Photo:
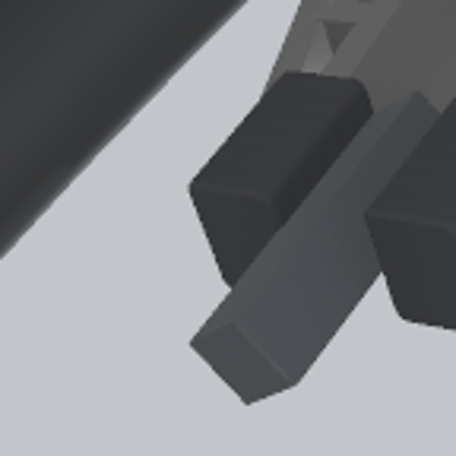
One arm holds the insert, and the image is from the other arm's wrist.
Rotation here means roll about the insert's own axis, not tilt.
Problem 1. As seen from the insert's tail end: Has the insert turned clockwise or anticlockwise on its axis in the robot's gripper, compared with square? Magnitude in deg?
Clockwise, 31 degrees

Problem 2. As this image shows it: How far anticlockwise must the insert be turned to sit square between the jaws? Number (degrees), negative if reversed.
-31

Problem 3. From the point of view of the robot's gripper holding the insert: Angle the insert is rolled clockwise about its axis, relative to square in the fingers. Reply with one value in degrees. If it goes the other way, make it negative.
+31
